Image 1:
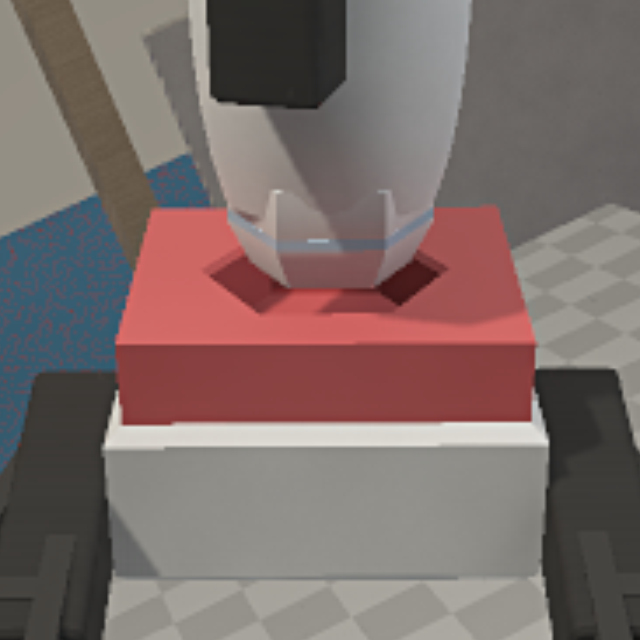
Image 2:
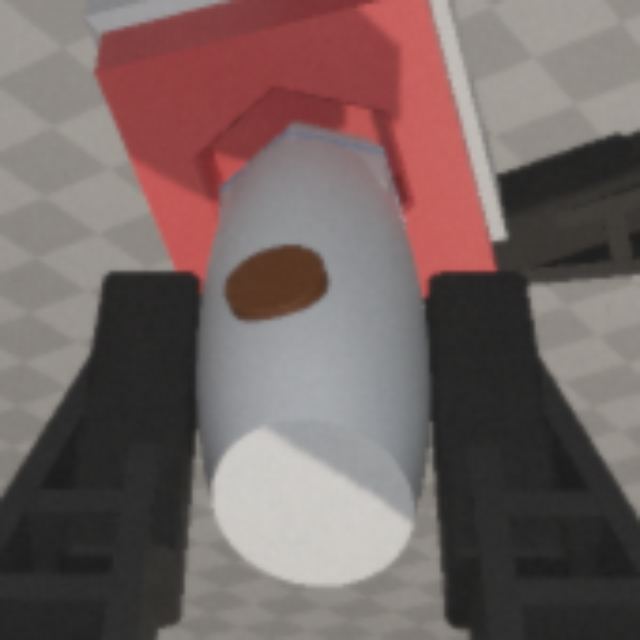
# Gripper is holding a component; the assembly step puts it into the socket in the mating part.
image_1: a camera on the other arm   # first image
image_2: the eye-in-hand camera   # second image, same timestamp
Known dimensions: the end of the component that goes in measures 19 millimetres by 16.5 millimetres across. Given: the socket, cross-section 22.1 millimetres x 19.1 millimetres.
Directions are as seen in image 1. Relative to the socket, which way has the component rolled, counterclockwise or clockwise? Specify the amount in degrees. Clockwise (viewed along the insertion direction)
0°

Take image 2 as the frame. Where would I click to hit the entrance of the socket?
(305, 181)

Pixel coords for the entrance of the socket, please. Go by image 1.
(324, 269)

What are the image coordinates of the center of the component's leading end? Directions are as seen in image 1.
(330, 261)

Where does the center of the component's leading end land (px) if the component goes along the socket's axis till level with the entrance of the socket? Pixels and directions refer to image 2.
(314, 175)

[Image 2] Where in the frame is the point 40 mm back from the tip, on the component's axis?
(313, 459)

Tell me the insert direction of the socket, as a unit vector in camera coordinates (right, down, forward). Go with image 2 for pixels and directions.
[0.02, -0.64, 0.77]

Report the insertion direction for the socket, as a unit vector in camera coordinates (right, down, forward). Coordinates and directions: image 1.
[0.01, 0.88, 0.48]

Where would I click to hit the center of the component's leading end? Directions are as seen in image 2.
(314, 182)

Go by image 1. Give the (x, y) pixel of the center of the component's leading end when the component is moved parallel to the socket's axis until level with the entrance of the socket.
(330, 273)

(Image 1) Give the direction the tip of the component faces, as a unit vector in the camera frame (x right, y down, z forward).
[0.01, 0.88, 0.47]

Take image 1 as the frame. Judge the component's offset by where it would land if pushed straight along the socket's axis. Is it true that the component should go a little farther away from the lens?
Yes

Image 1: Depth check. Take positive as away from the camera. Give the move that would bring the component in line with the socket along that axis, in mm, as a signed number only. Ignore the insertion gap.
+1.1

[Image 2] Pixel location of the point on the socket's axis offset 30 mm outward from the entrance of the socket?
(305, 376)

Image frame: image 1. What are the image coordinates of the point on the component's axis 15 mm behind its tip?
(330, 103)

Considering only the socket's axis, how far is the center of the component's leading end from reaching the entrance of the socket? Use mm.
1.2 mm
